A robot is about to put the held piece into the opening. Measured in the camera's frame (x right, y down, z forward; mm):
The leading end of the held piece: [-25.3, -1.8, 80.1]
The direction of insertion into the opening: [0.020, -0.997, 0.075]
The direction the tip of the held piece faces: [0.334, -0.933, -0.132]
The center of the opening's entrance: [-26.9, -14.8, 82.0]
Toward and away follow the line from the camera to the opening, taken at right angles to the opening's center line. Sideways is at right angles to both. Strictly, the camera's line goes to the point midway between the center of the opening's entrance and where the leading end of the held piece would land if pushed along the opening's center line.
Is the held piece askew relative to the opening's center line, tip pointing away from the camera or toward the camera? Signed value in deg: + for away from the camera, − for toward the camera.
-17
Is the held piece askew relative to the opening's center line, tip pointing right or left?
Right
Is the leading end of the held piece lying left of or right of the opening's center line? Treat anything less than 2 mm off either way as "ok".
ok
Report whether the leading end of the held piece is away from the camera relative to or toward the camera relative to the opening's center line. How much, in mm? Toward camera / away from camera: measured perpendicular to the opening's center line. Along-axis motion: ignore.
Toward, 1.5 mm
